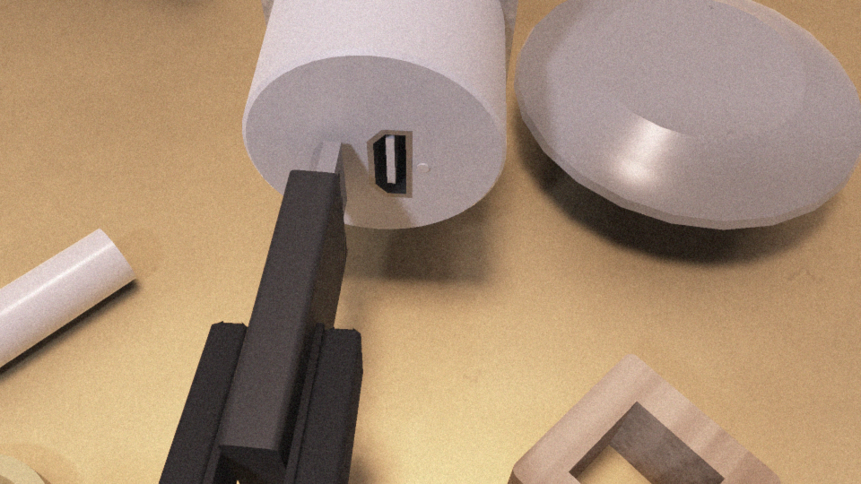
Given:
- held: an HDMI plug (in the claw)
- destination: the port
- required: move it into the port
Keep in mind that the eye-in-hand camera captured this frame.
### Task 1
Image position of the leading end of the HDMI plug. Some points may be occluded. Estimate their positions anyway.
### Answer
(330, 170)
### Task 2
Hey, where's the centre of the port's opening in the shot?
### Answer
(390, 165)
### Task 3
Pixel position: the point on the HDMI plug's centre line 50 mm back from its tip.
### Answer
(262, 471)
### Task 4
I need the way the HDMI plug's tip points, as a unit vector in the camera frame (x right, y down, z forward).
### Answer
[0.09, -0.80, 0.59]
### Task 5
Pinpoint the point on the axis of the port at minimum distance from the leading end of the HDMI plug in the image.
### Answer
(389, 174)
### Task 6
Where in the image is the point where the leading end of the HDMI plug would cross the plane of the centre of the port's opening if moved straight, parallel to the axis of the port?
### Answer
(332, 160)
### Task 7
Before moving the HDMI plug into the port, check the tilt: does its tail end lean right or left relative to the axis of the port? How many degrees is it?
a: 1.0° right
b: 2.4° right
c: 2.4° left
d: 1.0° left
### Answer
c
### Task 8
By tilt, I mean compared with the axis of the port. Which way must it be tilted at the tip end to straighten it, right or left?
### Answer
left
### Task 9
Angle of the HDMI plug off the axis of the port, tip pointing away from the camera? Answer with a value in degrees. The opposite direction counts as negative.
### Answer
+1.2
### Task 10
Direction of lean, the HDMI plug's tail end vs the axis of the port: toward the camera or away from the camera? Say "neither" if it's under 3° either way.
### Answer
neither
